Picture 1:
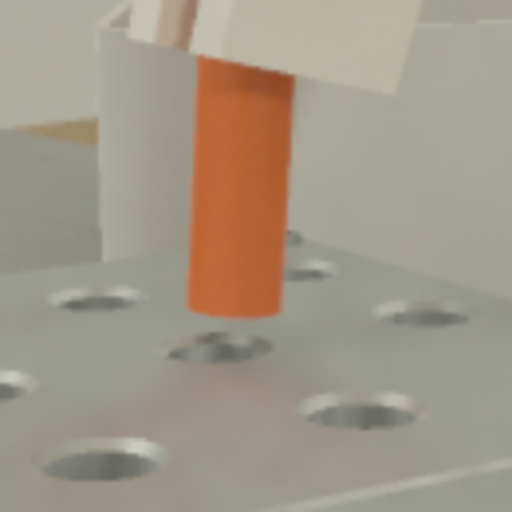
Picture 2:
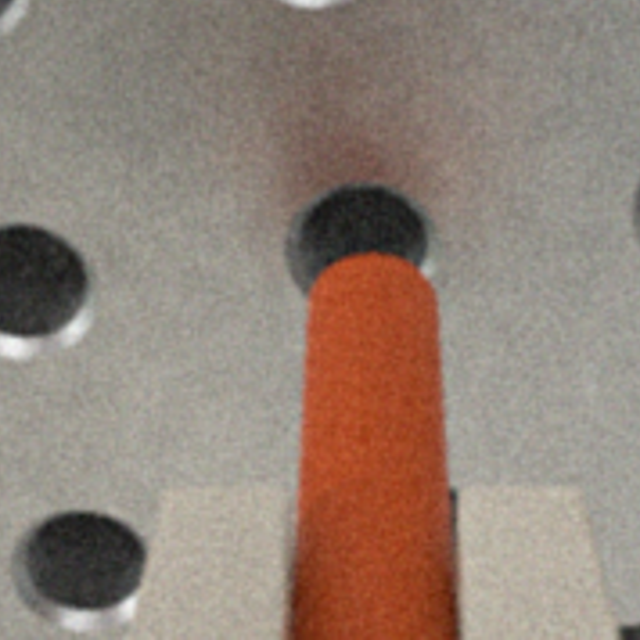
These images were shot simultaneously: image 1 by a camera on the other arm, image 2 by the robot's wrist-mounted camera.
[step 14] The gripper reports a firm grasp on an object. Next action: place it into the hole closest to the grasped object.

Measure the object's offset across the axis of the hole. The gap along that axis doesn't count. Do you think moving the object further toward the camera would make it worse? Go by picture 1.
No

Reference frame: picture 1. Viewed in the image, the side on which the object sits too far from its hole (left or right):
Right

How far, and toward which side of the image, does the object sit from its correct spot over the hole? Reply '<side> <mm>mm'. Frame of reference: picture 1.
right 3mm

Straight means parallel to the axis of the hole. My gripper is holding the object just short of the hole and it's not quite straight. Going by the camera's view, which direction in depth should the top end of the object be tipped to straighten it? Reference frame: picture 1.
Toward the camera

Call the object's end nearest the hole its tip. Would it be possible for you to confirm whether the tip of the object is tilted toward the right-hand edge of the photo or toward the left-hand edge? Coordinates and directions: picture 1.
It is tilted toward the left-hand edge.

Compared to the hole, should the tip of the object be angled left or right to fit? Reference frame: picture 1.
Right.

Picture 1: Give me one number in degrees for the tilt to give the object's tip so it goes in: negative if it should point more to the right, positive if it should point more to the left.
-3°
